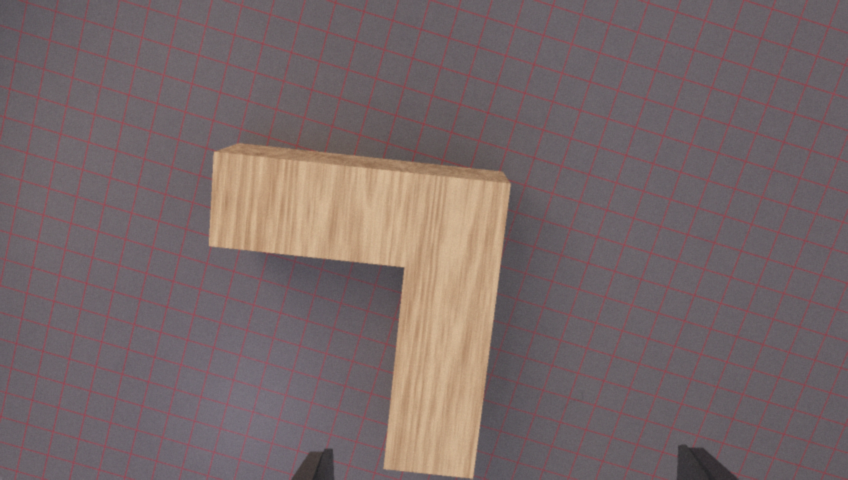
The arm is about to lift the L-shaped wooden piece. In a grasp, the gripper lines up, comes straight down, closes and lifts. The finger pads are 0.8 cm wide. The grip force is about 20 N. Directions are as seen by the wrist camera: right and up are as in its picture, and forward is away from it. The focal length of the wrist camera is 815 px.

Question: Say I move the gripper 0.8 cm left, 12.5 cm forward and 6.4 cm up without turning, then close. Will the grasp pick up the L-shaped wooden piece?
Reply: No
